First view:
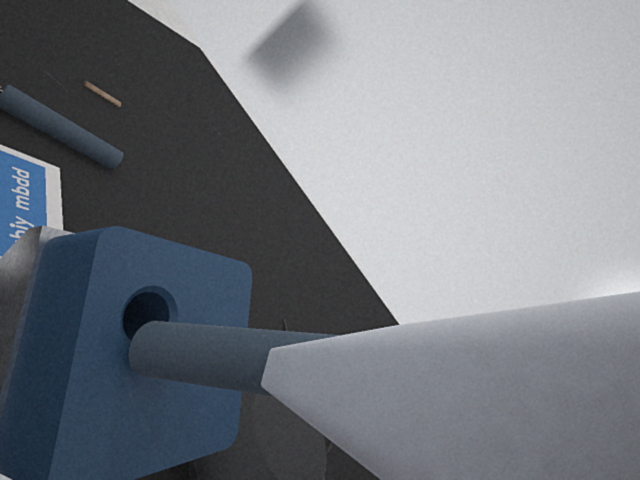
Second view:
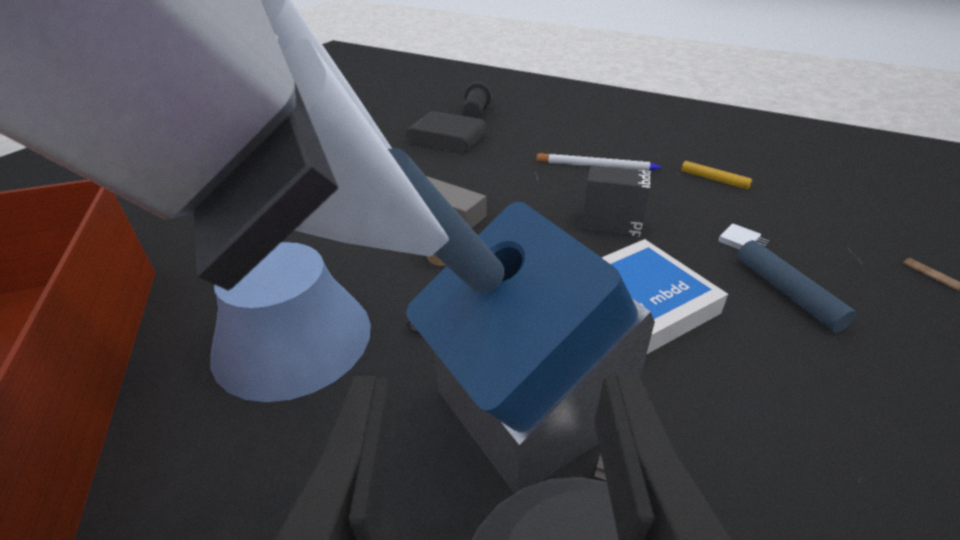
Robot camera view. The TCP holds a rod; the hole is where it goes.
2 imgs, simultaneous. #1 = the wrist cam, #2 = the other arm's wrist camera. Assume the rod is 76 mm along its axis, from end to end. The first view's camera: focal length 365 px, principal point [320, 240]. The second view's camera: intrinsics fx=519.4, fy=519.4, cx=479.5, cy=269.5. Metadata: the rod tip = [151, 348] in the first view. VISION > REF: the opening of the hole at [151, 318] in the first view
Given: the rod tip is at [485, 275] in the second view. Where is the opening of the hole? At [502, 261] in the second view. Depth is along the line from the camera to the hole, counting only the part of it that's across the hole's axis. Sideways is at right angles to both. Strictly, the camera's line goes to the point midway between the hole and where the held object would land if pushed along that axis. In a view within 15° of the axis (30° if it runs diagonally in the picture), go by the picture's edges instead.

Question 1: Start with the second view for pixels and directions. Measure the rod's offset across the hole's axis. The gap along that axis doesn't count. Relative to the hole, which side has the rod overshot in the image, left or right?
Left
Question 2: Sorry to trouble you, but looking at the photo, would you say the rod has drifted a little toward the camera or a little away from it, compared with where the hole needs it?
toward
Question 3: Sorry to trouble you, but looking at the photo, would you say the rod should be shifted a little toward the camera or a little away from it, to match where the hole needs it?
away
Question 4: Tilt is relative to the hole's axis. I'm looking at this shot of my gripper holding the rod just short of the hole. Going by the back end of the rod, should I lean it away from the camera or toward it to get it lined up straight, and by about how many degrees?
Away from the camera, 7°
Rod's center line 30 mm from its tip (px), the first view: [233, 357]
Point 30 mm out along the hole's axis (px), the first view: [222, 319]
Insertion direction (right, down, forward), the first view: [-0.87, 0.09, 0.48]
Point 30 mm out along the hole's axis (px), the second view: [469, 220]
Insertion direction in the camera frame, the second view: [0.44, 0.49, 0.75]
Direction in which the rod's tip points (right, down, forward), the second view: [0.39, 0.40, 0.82]
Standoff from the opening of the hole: 2 mm
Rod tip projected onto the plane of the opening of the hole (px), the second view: [487, 277]
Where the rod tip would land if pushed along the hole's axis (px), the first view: [147, 347]
